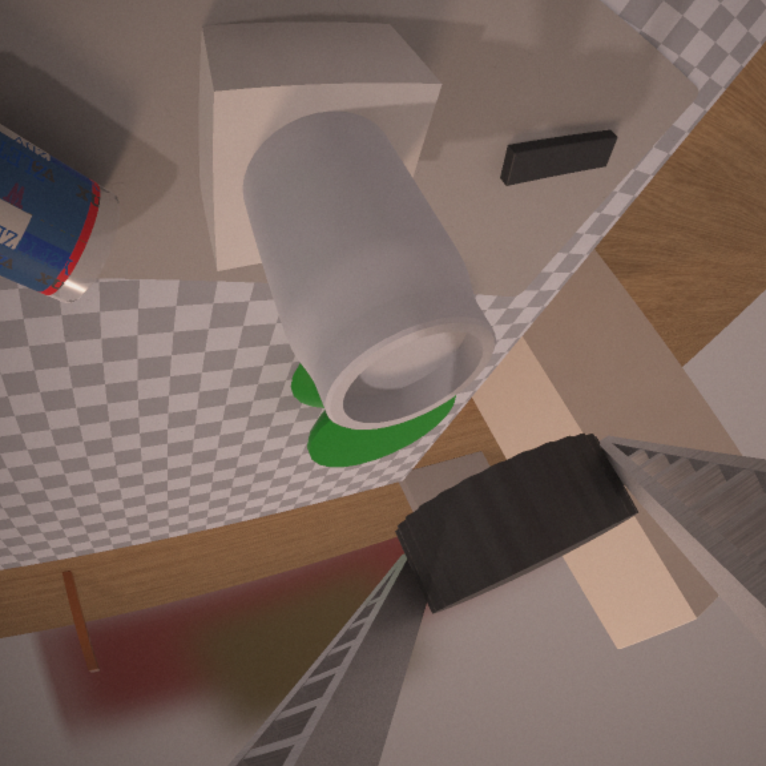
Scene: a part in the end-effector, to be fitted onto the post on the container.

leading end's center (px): (498, 489)
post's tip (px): (414, 381)
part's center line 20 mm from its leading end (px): (533, 558)
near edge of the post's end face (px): (392, 341)
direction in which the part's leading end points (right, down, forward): [-0.44, -0.81, 0.38]
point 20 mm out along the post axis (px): (445, 441)
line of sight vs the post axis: 65°
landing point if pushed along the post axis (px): (434, 370)
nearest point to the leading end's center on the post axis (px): (477, 501)
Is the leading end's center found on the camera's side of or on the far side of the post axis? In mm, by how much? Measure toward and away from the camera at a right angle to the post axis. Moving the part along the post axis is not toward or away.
0 mm
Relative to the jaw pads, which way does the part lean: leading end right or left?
right
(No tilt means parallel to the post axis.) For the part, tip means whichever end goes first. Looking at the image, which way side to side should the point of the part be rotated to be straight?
Left
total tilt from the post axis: 3°
